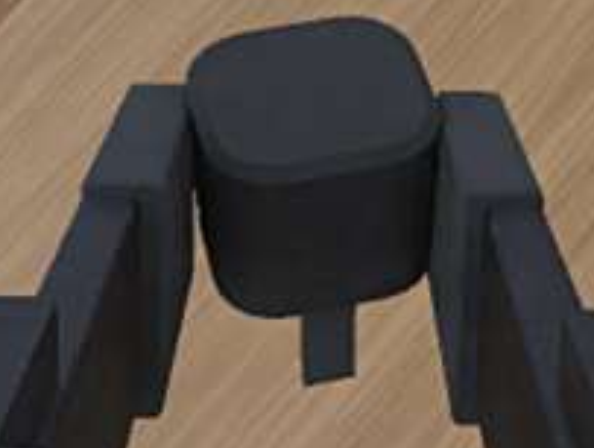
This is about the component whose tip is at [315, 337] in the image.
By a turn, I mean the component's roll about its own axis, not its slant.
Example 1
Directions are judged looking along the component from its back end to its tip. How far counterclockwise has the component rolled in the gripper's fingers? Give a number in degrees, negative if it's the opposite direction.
+15
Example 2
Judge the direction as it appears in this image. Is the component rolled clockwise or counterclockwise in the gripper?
Counterclockwise
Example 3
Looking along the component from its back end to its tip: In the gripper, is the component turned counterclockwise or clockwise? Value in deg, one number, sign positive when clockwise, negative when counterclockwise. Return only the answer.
-15
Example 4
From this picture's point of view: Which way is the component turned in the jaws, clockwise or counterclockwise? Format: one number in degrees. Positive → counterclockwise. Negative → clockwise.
+15
